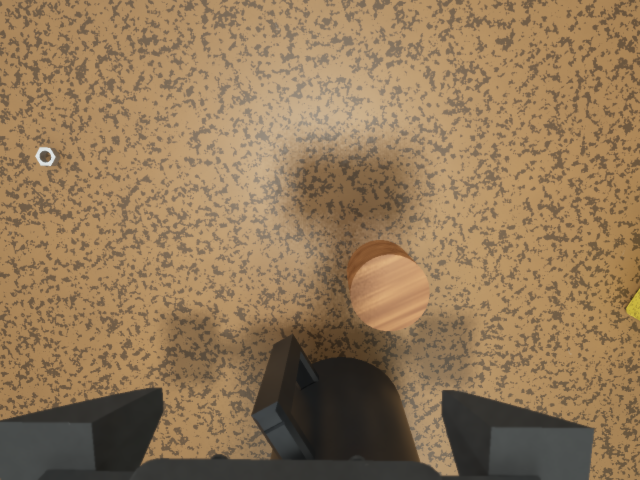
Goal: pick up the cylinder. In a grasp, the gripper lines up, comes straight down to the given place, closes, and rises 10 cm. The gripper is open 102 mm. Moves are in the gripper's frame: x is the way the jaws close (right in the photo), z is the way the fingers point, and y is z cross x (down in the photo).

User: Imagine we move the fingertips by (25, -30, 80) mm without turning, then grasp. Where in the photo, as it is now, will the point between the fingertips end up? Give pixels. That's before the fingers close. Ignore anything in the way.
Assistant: (357, 270)

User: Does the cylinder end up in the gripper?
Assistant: Yes.

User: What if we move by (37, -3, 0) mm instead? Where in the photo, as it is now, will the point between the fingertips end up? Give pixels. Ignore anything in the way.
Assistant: (402, 394)

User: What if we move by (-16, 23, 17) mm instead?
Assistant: (265, 429)
